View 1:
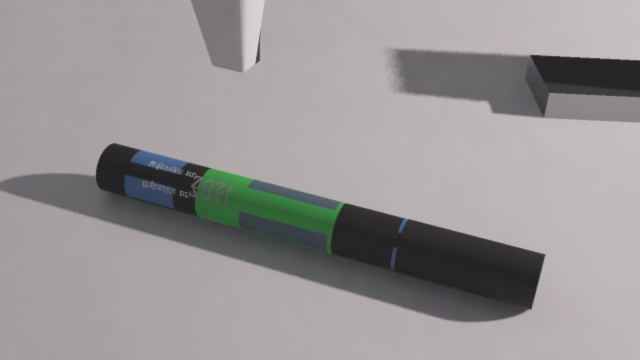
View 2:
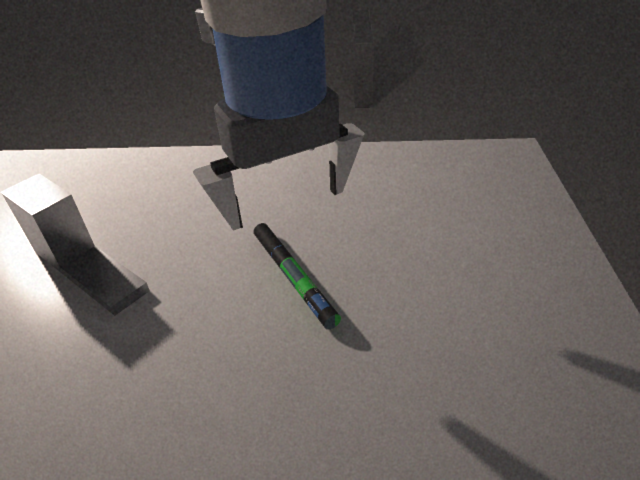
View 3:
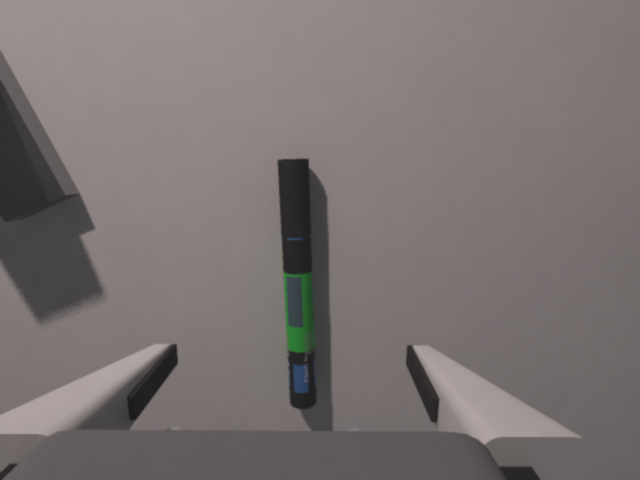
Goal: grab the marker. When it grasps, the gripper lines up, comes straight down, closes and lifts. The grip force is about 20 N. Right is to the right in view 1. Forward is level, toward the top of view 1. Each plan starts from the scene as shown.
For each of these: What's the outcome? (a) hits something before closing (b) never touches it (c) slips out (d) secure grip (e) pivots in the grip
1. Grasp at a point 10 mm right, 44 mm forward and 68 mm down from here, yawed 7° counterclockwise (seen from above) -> a
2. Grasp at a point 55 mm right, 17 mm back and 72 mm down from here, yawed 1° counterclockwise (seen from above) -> d
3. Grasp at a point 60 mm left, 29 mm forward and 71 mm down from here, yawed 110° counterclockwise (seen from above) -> c
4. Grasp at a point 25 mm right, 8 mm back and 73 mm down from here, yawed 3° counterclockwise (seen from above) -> d
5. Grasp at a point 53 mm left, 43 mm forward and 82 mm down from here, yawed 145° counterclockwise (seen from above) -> a
